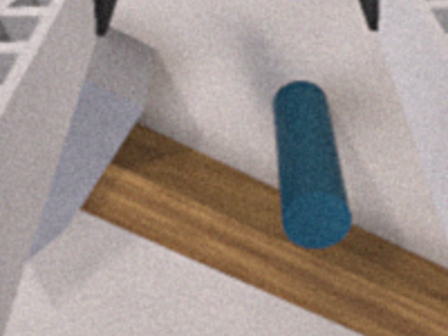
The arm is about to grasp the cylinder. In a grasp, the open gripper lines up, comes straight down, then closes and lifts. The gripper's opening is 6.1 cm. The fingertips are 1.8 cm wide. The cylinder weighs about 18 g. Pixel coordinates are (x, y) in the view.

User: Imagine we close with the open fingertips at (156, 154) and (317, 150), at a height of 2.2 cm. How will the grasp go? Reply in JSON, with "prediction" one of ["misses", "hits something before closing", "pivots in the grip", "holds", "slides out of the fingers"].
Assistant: {"prediction": "hits something before closing"}
